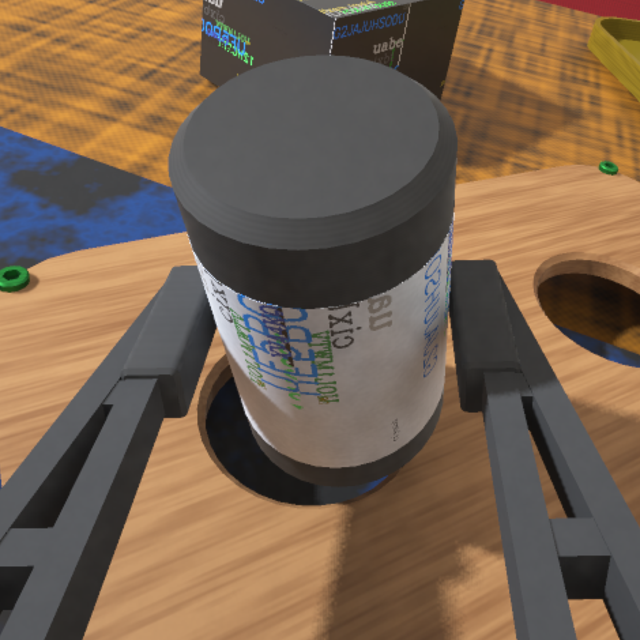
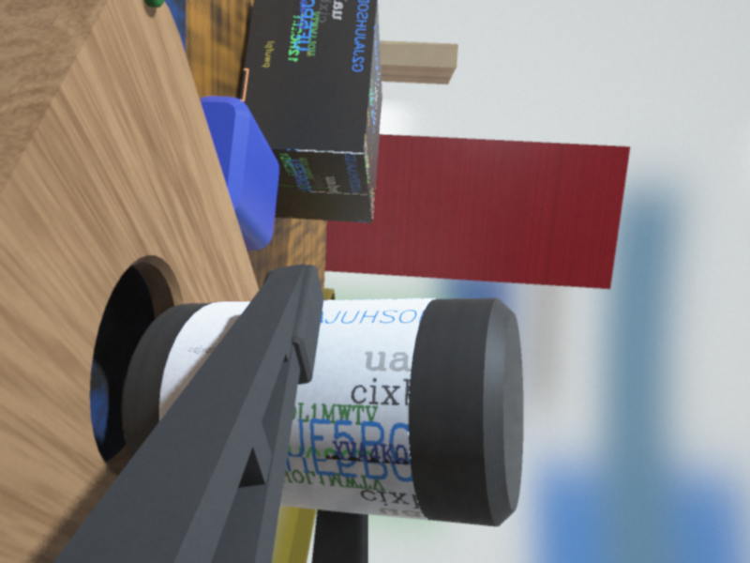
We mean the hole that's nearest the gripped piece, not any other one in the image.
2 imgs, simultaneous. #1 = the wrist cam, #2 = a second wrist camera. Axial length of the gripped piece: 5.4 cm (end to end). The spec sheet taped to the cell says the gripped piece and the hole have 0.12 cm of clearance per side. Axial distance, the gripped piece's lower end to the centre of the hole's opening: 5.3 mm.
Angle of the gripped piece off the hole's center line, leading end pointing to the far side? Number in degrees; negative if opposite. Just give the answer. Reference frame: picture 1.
+13
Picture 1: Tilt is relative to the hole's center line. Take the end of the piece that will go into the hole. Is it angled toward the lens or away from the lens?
Away from the lens
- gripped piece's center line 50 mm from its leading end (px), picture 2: (483,407)
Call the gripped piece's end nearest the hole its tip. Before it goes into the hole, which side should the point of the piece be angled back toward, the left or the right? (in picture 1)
It should be angled back toward the left.
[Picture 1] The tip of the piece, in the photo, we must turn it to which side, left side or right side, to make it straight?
left
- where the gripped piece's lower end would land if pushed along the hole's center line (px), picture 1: (341,416)
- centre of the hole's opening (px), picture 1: (310,405)
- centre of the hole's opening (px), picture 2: (146,363)
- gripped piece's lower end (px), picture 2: (178,395)
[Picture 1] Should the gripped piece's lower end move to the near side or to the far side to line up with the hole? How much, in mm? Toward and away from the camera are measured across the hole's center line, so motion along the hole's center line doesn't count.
far side, 0.9 mm
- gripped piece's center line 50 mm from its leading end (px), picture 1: (316,156)
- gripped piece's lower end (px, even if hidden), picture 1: (346,393)
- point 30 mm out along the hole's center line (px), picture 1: (336,262)
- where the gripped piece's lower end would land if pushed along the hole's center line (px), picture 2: (147,393)
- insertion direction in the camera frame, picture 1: [-0.18, 0.84, 0.50]
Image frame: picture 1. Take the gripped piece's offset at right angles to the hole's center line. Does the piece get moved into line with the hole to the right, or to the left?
left
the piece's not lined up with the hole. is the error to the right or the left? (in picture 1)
to the right
